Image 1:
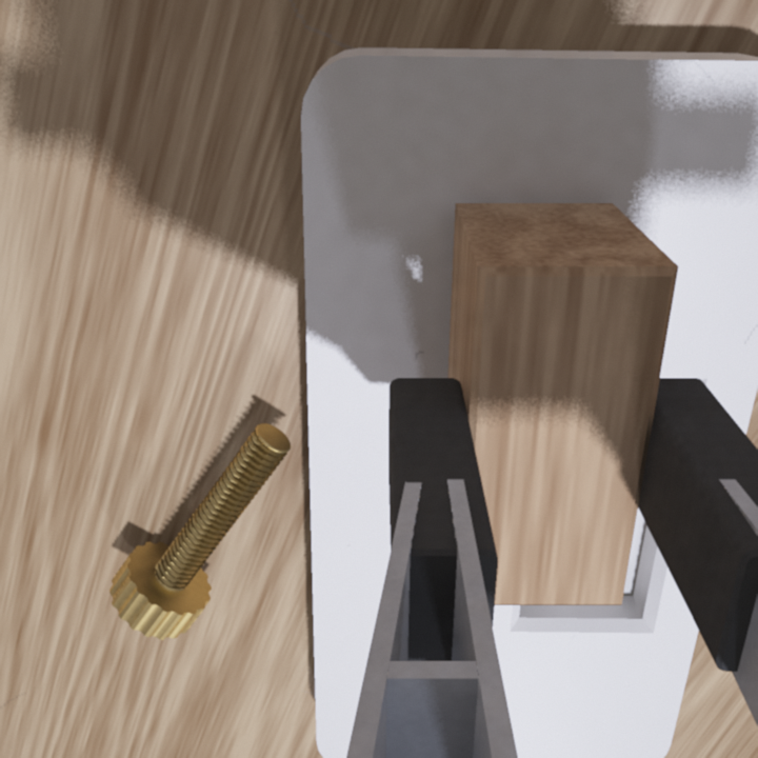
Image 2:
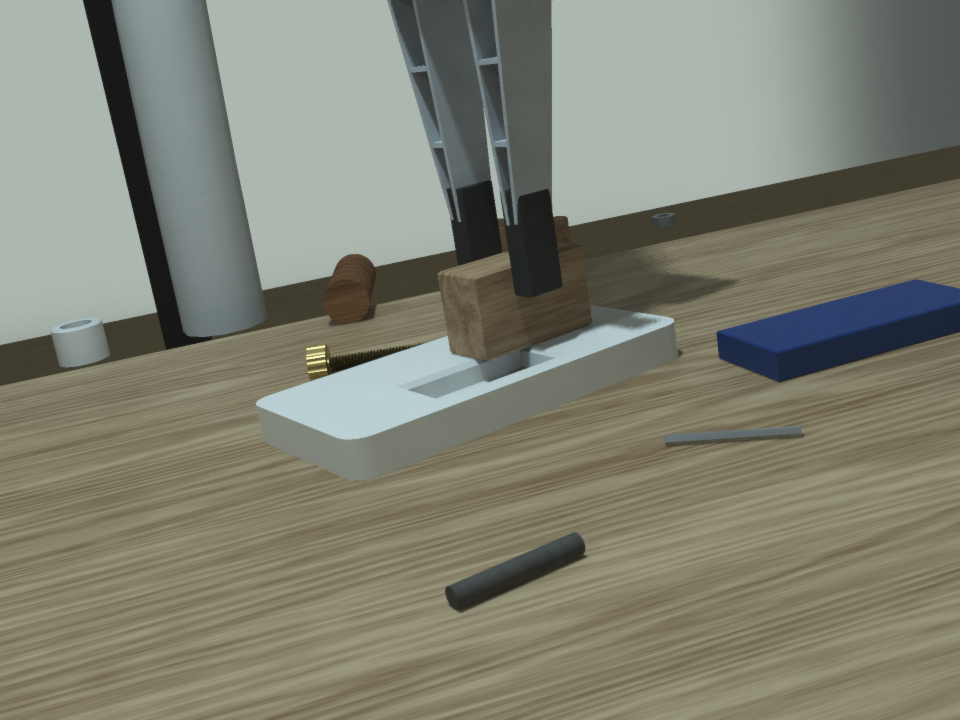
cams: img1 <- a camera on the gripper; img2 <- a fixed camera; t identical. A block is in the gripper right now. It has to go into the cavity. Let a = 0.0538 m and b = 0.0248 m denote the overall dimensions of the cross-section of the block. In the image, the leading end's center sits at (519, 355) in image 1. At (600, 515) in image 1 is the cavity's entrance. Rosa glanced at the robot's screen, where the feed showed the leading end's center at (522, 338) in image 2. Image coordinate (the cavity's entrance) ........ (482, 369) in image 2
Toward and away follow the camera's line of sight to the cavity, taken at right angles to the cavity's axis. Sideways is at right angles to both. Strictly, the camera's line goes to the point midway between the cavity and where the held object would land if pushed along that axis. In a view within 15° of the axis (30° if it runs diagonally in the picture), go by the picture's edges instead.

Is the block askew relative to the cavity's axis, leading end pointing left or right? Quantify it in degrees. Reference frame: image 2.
0.0°
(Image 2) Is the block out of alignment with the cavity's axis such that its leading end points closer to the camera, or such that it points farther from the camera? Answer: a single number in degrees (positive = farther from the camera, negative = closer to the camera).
0.0
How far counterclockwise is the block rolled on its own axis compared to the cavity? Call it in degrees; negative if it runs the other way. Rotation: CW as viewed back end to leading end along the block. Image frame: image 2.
+0.8
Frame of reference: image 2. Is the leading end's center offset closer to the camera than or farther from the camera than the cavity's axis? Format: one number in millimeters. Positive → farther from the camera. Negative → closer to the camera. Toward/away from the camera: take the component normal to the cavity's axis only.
+34.2
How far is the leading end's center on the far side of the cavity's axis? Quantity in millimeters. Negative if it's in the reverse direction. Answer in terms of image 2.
+34.2
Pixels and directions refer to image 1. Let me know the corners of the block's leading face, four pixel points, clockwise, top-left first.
(460, 207), (604, 207), (570, 481), (447, 481)
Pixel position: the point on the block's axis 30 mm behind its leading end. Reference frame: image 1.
(553, 443)
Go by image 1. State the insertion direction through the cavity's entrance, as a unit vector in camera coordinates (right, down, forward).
[0.00, -0.44, 0.90]
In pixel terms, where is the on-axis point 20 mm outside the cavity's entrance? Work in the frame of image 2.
(474, 318)
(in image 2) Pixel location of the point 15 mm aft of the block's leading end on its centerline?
(516, 303)
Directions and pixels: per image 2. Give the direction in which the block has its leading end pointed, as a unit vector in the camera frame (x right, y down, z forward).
[0.15, 0.95, 0.28]
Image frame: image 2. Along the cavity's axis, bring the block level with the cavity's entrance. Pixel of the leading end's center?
(522, 339)
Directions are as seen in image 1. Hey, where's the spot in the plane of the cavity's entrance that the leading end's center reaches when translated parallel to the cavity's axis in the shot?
(519, 355)
